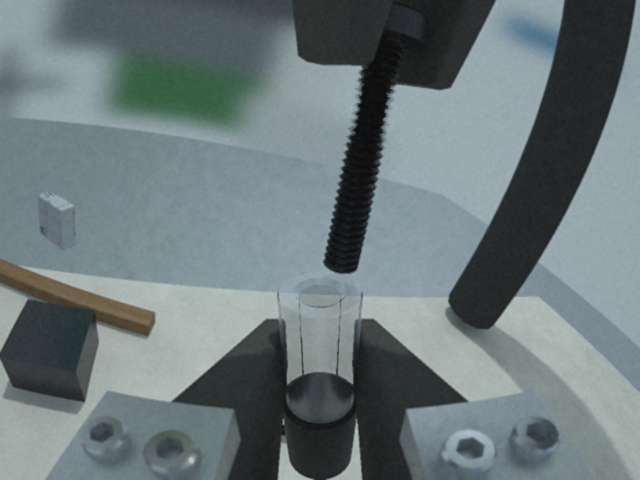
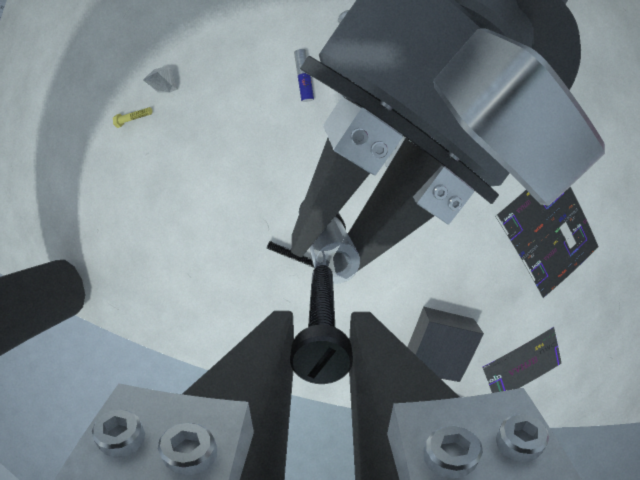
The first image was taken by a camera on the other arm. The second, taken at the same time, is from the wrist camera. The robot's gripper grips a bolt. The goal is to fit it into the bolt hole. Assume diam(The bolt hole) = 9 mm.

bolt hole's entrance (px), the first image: [319, 291]
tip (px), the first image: [340, 265]
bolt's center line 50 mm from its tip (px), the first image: [387, 28]
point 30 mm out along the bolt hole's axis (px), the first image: [319, 145]
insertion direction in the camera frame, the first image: [0.00, 0.92, 0.40]
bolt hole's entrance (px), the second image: [337, 264]
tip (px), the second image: [322, 273]
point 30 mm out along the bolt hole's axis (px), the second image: [354, 307]
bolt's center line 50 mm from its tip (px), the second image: [321, 354]
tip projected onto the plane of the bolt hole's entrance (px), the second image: [321, 269]
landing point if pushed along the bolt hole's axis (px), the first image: [339, 278]
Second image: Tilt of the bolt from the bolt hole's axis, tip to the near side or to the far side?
far side
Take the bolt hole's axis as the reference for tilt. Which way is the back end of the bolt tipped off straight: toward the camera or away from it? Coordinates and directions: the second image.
The back end is tipped toward the camera.
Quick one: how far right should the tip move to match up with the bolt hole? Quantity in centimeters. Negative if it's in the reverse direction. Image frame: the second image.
0.68
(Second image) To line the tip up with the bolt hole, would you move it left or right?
right
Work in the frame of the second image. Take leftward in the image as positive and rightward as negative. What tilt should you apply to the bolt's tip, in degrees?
6°
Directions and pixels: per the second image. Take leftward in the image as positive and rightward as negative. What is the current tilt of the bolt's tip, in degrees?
-6°
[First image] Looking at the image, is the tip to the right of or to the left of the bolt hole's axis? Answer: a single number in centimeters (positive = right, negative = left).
0.43
